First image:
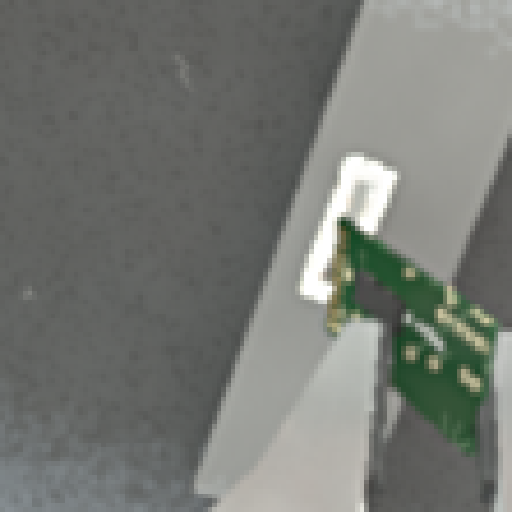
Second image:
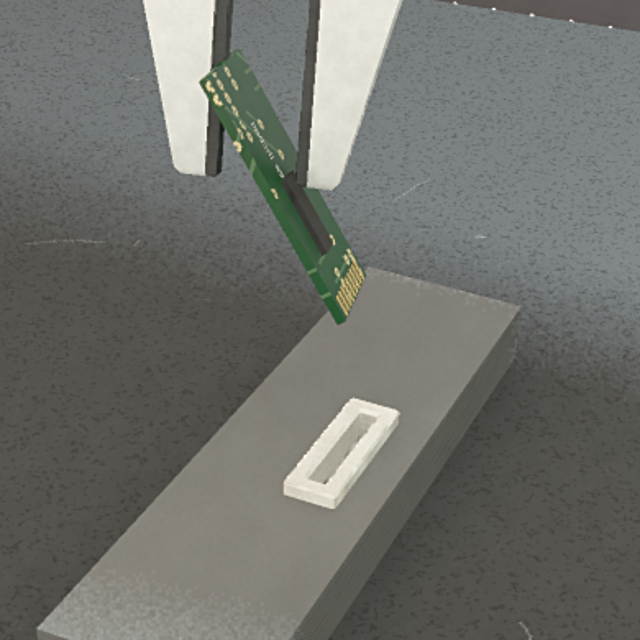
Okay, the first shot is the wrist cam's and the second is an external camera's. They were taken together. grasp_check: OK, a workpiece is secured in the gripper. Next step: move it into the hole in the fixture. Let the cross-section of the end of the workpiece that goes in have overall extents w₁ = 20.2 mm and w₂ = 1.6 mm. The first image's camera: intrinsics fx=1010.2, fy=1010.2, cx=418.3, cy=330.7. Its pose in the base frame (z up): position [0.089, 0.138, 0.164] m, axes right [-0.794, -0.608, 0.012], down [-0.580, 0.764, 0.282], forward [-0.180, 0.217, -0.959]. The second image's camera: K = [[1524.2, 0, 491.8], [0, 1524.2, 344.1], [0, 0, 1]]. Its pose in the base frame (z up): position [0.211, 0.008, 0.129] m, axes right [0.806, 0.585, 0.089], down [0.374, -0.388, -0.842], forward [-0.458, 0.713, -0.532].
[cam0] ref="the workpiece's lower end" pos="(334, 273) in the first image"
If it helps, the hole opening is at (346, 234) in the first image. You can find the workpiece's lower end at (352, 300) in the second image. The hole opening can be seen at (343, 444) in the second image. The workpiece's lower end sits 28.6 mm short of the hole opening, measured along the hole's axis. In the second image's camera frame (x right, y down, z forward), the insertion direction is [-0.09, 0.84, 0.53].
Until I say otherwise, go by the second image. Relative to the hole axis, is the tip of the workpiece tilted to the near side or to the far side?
near side
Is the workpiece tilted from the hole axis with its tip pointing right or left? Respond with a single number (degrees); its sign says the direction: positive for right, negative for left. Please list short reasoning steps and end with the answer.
Tip at (352, 300)
30 mm back along its center line: (261, 139)
If it were straight, that would be at (360, 132)
The difference has a component of 99.8 px left
At about 6.48 px/mm, that's 99.8 / 6.48 = 15.4 mm
Its tail end leans asin(15.4 / 30) = 31° that way, so its tip points right
So: 31
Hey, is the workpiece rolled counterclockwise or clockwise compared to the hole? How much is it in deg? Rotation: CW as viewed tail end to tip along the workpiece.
counterclockwise, 16 degrees
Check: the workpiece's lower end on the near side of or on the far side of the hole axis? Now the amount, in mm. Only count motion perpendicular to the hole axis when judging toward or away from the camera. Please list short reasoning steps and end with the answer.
Tip at (352, 300), hole at (343, 444)
Gap along the axis ≈ 28.6 mm
Pushed straight in, it lands at (346, 441)
Its miss has a component of 3.4 px to the far side
Scale that way ≈ 3.41 px/mm
Offset = 3.4 / 3.41 = 1.0 mm
So: far side, 1.0 mm
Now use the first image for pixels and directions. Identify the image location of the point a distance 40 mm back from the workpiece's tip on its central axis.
(471, 381)
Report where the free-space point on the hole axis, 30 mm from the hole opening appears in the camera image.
(335, 269)
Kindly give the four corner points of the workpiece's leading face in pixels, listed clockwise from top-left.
(335, 215), (344, 214), (333, 327), (324, 328)
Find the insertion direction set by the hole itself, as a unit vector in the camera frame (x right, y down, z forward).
[-0.01, -0.28, 0.96]
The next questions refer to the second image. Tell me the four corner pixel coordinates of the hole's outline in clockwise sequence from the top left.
(360, 409), (377, 414), (325, 482), (307, 476)
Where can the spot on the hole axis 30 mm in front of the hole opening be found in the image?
(350, 295)
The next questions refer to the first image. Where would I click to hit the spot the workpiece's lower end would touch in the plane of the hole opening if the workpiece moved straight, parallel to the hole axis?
(344, 239)
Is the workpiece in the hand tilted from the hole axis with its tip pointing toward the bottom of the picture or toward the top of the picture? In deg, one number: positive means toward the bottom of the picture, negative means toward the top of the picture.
-11
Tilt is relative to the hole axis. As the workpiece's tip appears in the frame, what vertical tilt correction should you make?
Tip tilted down
